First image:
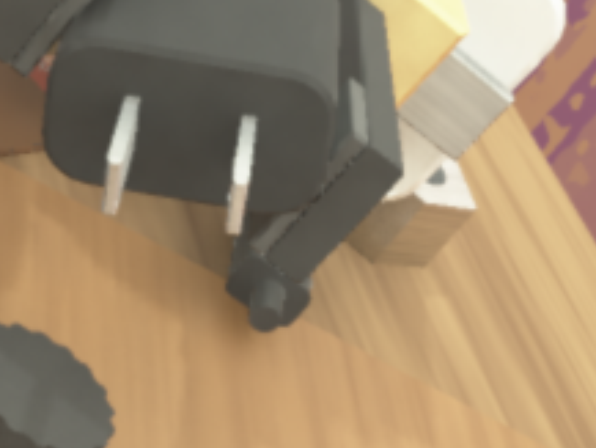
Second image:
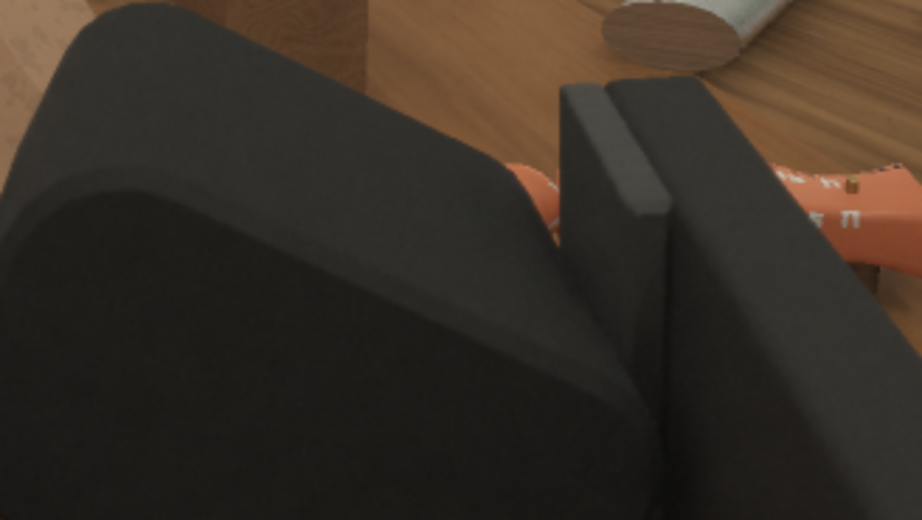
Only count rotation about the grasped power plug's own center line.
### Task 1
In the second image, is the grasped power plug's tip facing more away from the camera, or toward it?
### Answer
Away
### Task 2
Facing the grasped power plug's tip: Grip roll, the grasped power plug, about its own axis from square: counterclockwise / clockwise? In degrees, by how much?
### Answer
30° counterclockwise
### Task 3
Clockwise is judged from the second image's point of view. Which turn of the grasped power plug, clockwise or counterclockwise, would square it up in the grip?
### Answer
Counterclockwise
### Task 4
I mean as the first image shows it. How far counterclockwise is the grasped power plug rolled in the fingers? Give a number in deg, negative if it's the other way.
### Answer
30
